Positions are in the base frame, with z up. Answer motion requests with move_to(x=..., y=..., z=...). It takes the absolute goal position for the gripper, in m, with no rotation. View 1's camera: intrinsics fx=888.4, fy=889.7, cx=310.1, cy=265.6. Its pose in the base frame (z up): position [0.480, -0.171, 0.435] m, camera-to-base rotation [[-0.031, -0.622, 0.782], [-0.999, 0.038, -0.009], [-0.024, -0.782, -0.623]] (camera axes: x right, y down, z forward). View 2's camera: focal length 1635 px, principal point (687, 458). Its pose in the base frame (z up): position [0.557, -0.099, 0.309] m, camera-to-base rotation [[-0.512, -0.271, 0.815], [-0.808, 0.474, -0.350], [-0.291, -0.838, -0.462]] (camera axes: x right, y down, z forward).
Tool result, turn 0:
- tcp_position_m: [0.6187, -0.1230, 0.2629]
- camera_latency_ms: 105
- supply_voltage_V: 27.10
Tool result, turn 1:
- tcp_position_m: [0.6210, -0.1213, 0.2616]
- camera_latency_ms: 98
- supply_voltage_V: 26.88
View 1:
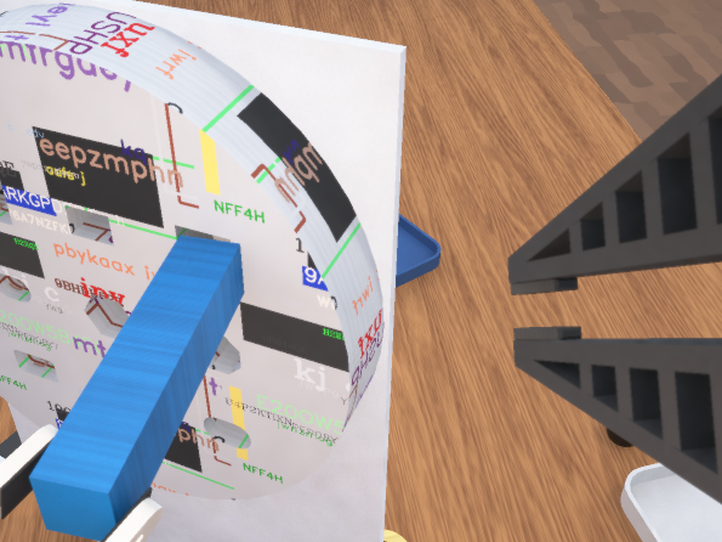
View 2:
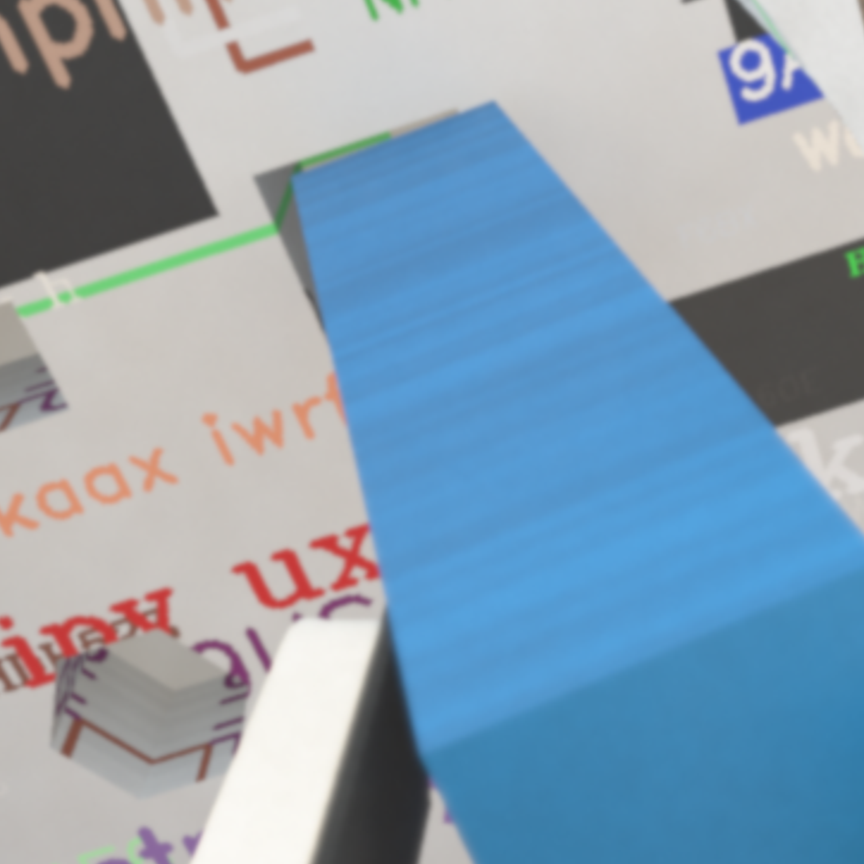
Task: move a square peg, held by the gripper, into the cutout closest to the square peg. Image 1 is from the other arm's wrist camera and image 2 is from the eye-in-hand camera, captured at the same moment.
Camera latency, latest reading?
98 ms
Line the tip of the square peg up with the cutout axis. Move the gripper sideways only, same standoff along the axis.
move_to(x=0.6227, y=-0.1179, z=0.2617)
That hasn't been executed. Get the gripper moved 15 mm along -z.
move_to(x=0.6210, y=-0.1213, z=0.2466)
